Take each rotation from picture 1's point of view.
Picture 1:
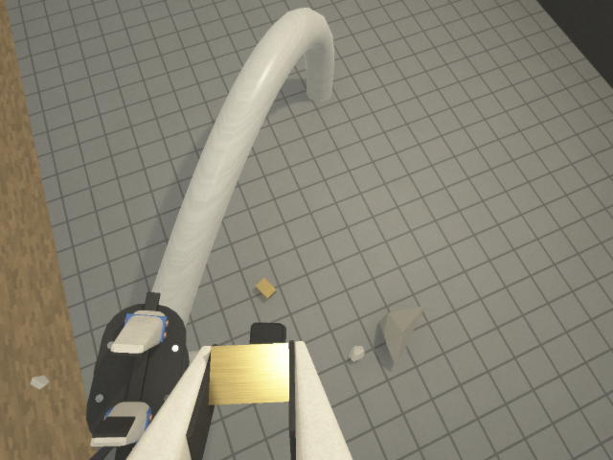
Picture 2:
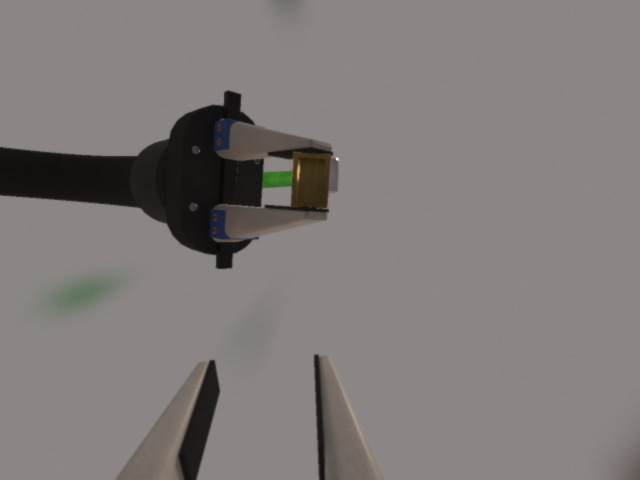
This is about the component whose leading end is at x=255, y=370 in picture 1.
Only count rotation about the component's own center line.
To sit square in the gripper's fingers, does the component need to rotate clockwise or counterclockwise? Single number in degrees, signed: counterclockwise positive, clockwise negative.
1
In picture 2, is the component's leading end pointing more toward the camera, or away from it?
toward
